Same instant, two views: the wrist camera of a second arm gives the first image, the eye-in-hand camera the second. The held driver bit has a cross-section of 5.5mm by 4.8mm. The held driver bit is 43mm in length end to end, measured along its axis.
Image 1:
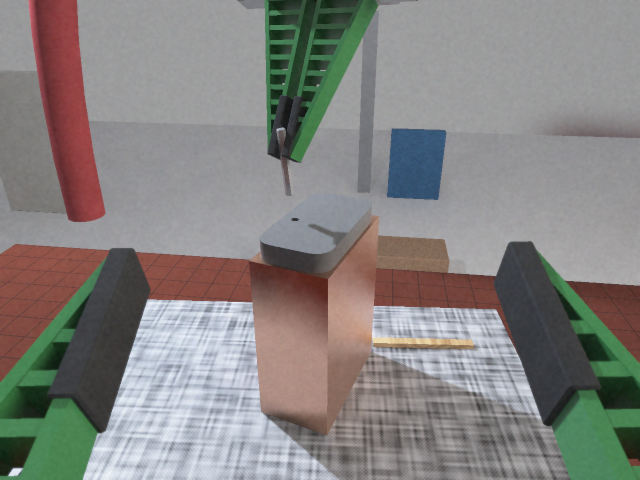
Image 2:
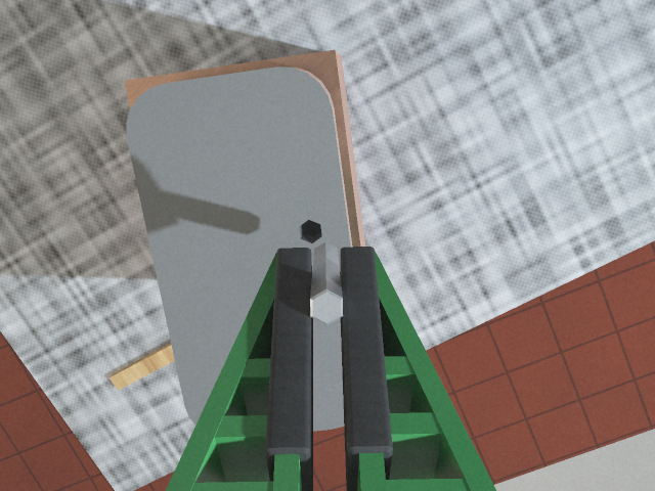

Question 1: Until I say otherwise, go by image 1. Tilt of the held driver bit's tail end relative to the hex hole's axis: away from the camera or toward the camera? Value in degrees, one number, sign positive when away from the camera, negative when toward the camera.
-4
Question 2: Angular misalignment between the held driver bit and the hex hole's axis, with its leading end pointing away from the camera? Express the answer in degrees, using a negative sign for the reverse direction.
4
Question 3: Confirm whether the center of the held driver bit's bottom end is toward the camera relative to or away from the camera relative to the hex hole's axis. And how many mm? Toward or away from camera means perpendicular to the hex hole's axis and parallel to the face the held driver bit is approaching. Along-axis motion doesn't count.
Away, 3 mm
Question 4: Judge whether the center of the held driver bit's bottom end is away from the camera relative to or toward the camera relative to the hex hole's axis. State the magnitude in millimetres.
Away, 3 mm
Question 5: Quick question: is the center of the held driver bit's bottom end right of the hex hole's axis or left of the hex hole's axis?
Left
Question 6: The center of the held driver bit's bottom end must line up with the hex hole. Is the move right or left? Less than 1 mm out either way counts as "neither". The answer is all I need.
Right
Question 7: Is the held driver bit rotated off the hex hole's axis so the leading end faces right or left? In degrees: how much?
Right, 5°
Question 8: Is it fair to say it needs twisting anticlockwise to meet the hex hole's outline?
Yes
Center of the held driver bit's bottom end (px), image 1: [289, 194]
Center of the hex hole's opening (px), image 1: [294, 219]
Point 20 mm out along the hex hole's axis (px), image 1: [294, 190]
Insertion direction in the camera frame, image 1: [0.00, 0.89, 0.45]
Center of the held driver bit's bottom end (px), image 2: [325, 254]
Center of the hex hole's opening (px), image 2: [310, 231]
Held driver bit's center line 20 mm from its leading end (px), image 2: [326, 274]
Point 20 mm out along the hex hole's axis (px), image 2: [304, 255]
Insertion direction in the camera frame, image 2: [0.04, -0.26, 0.96]
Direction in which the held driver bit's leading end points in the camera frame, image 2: [0.00, -0.16, 0.99]
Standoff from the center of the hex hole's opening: 16 mm
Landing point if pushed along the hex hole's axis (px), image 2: [328, 235]
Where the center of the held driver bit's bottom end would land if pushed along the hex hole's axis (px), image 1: [290, 217]
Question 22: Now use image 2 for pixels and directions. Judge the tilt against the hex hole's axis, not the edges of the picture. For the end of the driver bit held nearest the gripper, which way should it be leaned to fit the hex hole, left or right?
left
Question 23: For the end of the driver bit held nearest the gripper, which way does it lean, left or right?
right
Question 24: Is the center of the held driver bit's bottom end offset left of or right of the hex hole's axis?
Right
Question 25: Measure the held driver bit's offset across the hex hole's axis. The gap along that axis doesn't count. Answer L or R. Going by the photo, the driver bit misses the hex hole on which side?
R
